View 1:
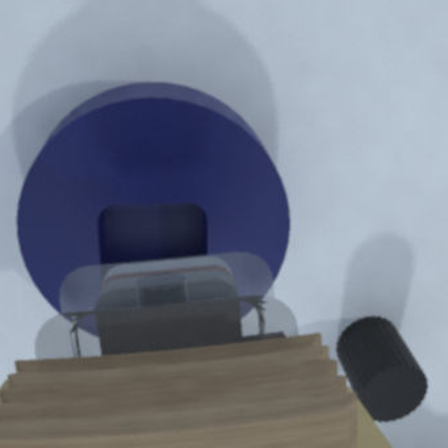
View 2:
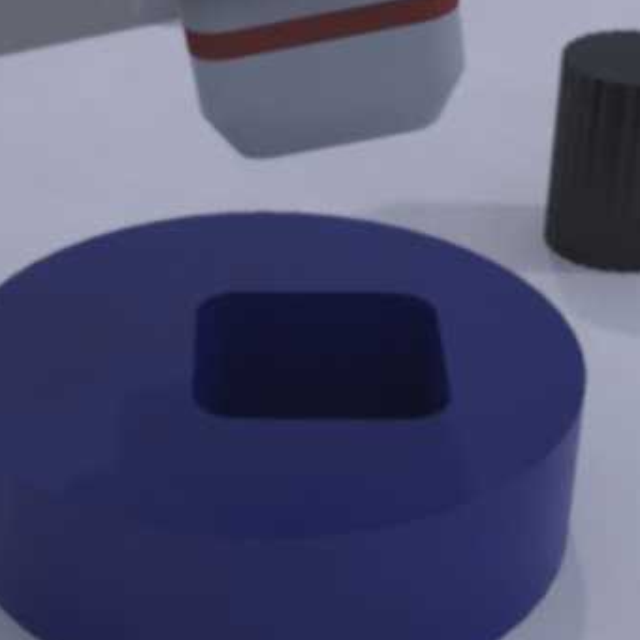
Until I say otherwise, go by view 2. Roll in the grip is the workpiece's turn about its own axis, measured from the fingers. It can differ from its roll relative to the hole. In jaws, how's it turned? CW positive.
-6.7°
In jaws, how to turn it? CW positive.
+6.7°
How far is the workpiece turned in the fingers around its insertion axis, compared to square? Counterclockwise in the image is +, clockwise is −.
6.7°
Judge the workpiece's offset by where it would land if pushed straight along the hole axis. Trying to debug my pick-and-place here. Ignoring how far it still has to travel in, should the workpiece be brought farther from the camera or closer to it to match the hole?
Closer
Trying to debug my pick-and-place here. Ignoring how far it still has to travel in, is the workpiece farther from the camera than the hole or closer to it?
Farther
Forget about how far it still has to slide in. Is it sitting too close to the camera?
No
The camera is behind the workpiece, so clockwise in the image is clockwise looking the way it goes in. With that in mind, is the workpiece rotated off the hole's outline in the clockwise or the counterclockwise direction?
It's rotated off in the counterclockwise direction.
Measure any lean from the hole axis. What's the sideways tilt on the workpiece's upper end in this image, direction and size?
Left, 9.8°
